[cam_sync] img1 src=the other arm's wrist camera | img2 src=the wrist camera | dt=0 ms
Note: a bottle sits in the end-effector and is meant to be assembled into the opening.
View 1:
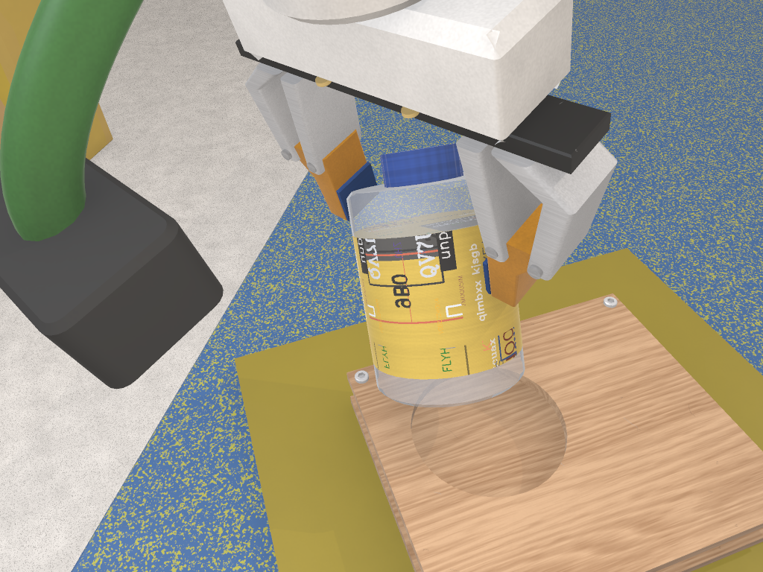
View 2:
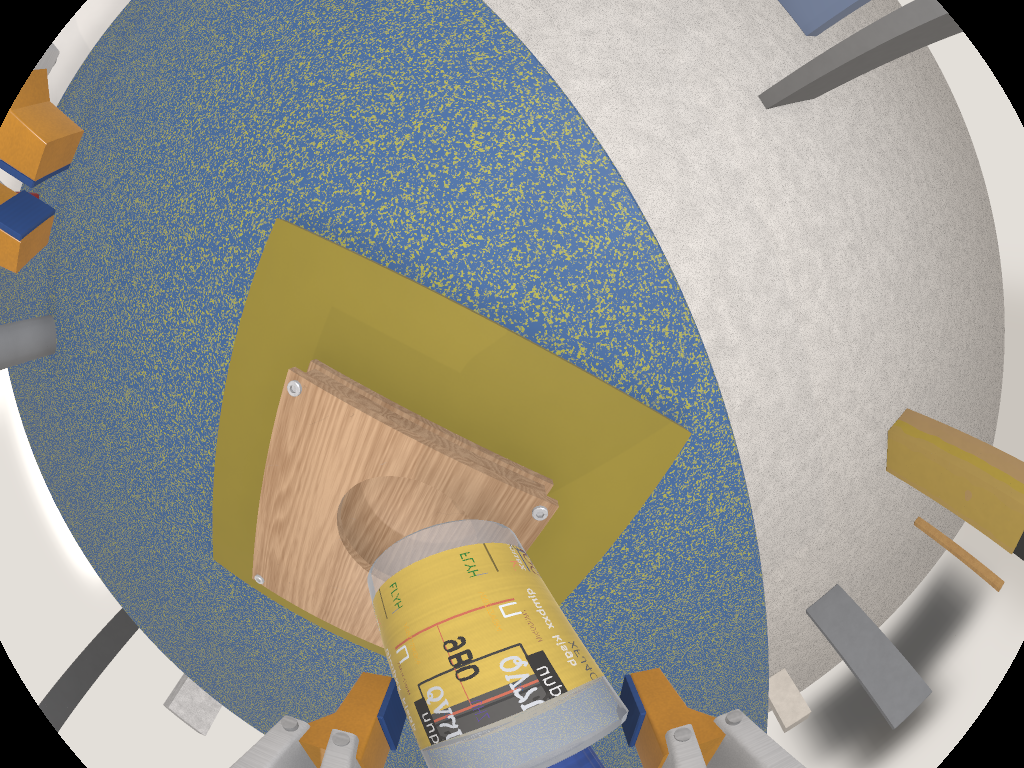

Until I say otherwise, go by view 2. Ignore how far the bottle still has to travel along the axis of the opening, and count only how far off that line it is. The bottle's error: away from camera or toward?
Toward the camera.
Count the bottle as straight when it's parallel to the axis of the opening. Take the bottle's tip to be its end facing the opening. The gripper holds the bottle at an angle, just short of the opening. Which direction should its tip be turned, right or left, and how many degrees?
Right, 29 degrees
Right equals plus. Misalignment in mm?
18.5 mm
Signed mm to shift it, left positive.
18.5 mm
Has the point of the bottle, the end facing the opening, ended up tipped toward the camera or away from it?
Toward the camera
